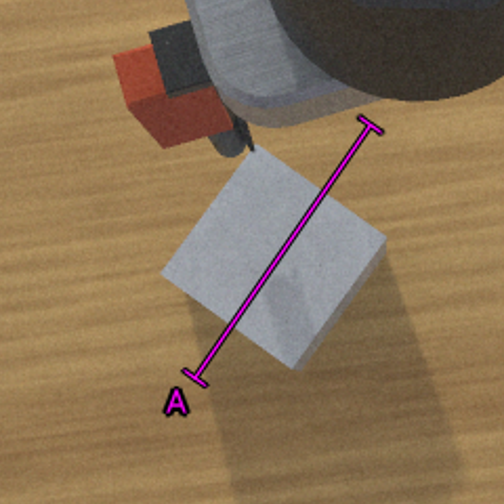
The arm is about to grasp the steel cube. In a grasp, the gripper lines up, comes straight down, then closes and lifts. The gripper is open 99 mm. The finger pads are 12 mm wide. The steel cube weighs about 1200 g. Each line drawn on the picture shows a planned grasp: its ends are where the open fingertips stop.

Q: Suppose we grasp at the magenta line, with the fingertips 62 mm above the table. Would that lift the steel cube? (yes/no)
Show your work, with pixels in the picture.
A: Open fingertips: (195, 378) and (370, 124)
Way in: clear.
Between the pads: nothing. They close 9 mm short of it.
Answer: no
